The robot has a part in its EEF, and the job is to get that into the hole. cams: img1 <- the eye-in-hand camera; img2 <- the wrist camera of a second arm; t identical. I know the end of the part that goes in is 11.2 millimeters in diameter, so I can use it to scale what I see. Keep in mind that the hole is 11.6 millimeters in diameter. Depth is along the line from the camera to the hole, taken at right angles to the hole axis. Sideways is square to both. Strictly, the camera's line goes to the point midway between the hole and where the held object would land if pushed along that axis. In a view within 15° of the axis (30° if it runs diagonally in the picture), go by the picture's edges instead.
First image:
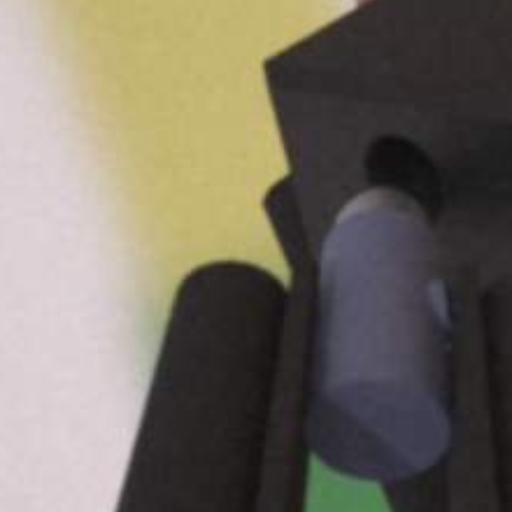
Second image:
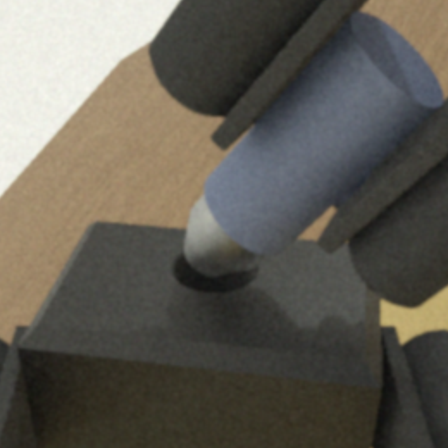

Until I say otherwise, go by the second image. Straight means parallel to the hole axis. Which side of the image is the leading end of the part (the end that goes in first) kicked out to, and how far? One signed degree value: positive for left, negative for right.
35°
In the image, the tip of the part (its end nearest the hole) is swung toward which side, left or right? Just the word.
left
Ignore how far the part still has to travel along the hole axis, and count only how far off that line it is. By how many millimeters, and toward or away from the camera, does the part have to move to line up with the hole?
2.0 mm away from the camera.
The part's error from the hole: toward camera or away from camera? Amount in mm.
Toward camera, 2.0 mm.
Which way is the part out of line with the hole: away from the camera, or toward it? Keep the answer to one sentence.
It is out of line toward the camera.
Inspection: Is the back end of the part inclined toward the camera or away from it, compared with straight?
The back end is inclined 14° toward the camera.
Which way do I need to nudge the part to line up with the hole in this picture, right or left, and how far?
Right, 1.6 mm
